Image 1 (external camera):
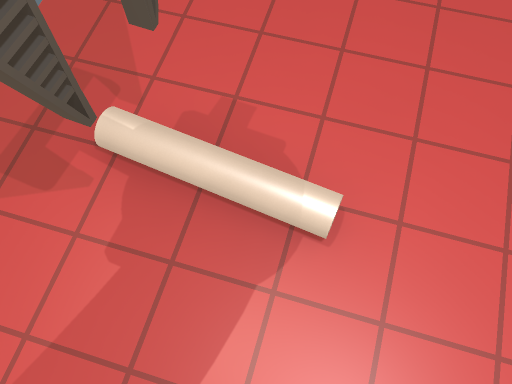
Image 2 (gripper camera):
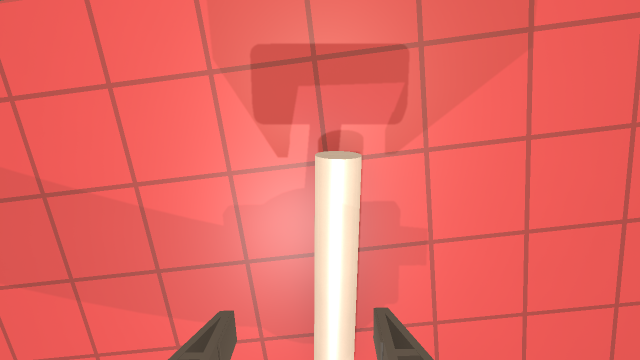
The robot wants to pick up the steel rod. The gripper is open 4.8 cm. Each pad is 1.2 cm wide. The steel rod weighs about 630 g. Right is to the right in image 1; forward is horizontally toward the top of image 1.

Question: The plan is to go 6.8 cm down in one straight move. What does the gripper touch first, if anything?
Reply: Nothing
